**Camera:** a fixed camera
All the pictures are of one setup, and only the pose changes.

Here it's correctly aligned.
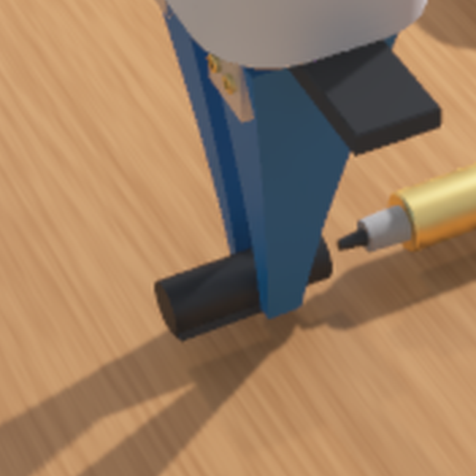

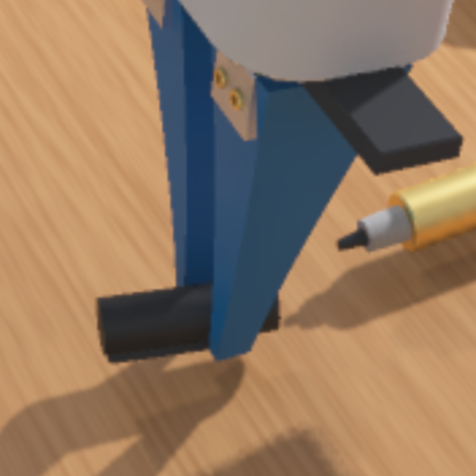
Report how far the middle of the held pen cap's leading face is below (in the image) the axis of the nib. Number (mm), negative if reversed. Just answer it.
+8.6
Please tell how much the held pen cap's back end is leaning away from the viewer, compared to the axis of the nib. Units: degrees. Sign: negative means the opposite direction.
+5
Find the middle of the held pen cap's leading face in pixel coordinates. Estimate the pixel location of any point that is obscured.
[274, 302]
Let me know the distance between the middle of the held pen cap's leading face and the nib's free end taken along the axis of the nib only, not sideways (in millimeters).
25.5
